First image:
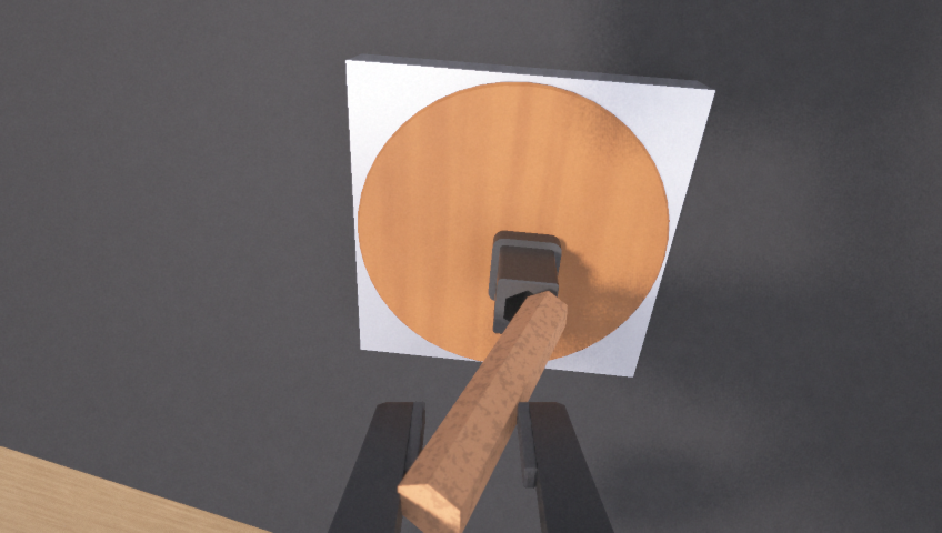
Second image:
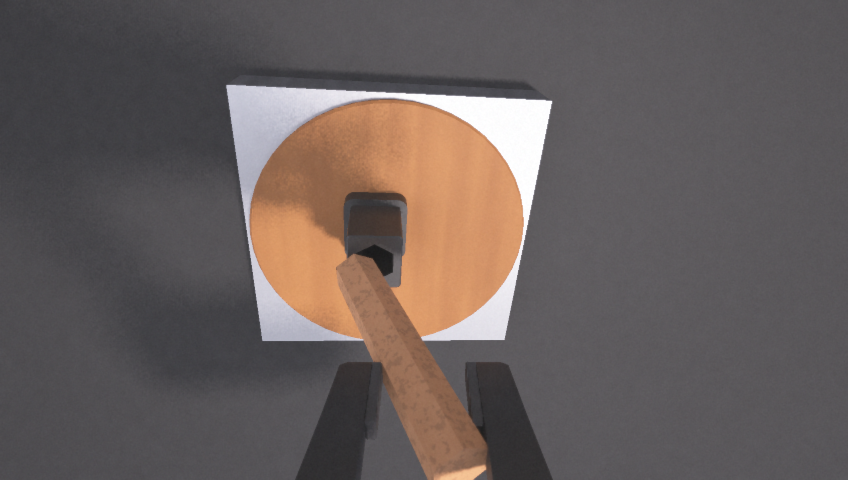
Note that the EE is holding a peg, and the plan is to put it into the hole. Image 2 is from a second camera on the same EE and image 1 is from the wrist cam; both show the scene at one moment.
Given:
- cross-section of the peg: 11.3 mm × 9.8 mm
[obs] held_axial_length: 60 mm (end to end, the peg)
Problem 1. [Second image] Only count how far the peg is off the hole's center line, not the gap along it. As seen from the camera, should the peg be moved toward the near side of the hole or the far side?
near
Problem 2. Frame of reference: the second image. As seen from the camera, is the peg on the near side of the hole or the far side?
far
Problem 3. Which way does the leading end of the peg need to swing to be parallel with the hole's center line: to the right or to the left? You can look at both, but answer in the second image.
Right
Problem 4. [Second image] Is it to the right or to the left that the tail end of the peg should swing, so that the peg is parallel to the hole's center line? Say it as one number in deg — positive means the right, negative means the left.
-19
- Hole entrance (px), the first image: (524, 310)
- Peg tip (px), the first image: (546, 311)
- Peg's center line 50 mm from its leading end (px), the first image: (457, 463)
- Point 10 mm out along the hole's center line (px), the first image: (525, 334)
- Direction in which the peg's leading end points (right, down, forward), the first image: [0.40, -0.41, 0.82]
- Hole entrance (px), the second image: (374, 263)
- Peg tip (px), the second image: (355, 271)
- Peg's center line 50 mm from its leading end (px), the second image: (436, 423)
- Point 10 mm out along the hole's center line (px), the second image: (373, 284)
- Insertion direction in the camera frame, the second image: [-0.08, -0.49, 0.87]
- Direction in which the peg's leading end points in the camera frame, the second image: [-0.40, -0.48, 0.78]
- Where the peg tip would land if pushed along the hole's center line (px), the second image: (355, 267)
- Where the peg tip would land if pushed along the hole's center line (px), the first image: (546, 307)
